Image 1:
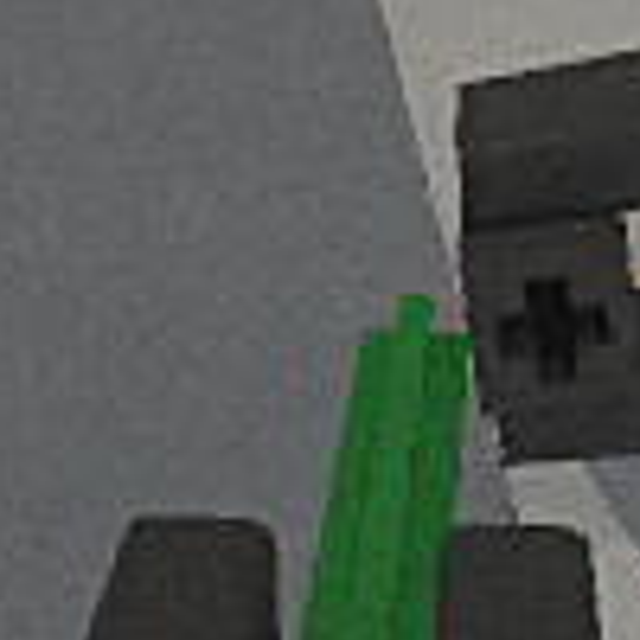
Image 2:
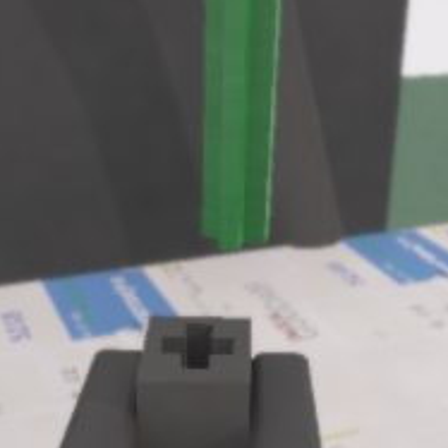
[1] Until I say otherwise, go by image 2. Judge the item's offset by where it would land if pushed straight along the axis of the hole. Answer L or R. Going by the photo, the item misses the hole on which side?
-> R
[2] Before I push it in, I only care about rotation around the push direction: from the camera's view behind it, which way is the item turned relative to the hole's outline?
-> Clockwise
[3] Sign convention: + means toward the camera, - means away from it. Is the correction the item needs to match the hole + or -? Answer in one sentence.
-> The correction is +.
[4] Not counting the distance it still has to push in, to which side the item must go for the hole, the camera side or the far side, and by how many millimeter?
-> To the camera side, 9.0 mm.
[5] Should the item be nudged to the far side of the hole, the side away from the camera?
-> No
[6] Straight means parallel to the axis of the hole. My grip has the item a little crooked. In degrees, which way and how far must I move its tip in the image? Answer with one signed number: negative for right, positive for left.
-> -1.6°
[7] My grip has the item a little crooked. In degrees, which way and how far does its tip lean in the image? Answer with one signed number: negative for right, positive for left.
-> 1.6°
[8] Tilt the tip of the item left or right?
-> Right
